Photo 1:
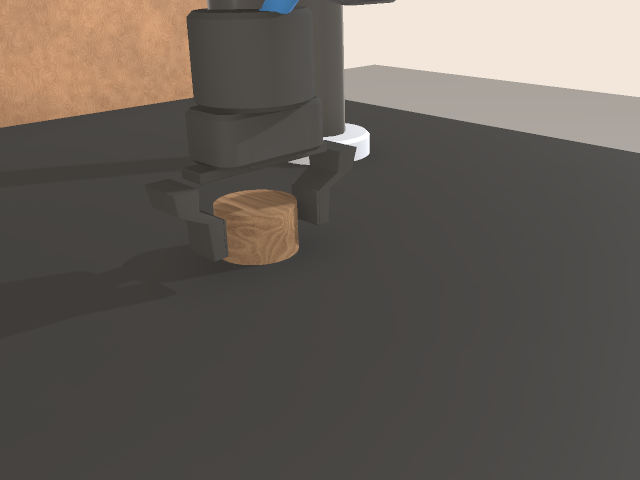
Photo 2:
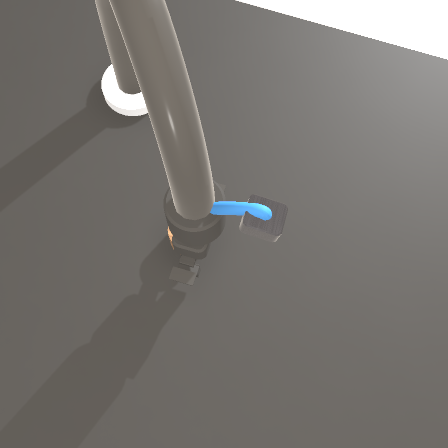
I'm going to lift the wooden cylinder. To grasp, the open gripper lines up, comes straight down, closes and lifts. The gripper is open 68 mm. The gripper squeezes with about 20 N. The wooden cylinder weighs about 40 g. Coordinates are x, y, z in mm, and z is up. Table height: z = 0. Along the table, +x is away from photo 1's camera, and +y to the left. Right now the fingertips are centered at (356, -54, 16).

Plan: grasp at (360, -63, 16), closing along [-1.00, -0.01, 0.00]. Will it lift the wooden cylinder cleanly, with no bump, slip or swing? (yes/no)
no
